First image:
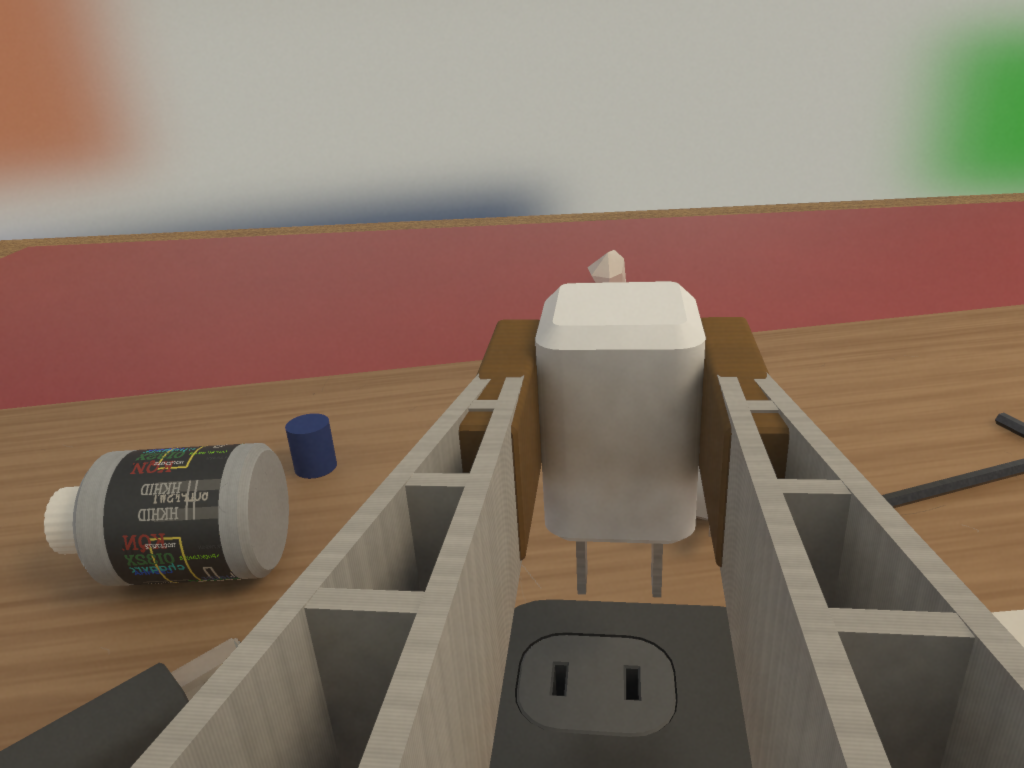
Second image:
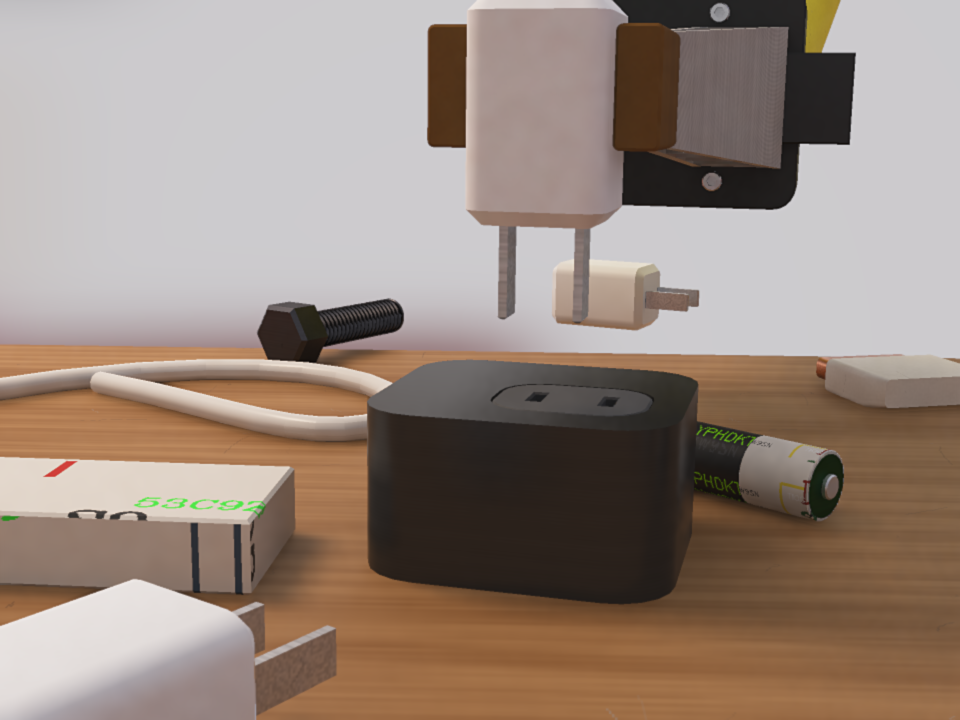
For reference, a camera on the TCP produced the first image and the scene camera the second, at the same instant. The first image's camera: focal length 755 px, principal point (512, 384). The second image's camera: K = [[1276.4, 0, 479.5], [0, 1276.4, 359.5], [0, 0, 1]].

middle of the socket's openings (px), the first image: (595, 680)
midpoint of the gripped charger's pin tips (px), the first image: (619, 585)
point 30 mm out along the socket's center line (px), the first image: (593, 541)
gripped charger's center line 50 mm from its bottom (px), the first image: (619, 316)
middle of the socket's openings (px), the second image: (572, 399)
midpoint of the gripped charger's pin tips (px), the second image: (543, 318)
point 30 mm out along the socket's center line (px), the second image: (577, 227)
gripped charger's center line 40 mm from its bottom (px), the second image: (548, 75)
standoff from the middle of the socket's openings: 15.2 mm
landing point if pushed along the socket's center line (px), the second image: (541, 406)
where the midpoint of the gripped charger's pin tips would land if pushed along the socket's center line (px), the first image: (619, 650)
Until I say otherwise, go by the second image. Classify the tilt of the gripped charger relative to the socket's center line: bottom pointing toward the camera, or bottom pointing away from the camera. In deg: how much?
0 degrees
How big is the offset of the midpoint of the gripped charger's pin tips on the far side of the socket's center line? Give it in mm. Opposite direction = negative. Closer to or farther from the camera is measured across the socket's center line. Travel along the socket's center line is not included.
-6.4
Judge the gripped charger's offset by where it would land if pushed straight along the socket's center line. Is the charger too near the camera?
Yes
